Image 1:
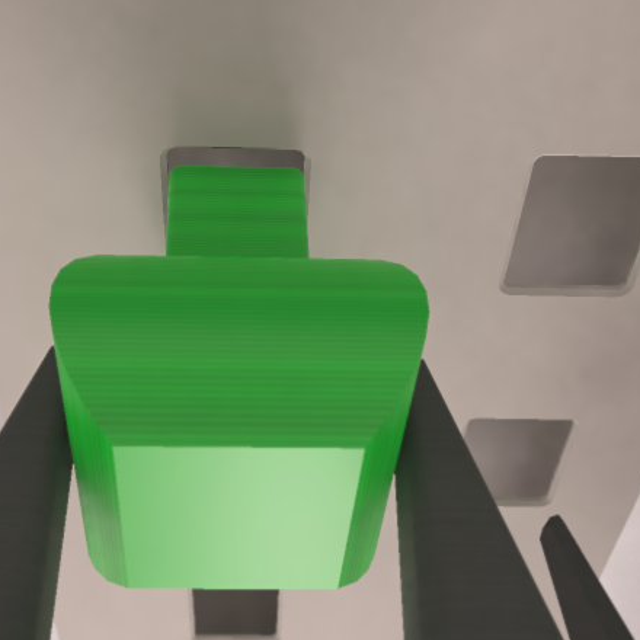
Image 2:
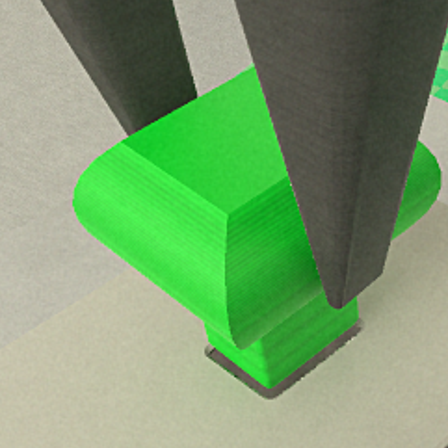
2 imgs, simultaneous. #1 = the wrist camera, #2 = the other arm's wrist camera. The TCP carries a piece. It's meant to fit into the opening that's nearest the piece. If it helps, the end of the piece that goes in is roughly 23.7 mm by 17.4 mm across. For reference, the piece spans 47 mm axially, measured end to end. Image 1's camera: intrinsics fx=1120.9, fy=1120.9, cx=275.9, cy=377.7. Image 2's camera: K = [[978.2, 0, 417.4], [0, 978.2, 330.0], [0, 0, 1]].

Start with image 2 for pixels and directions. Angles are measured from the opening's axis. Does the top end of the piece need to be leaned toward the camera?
No
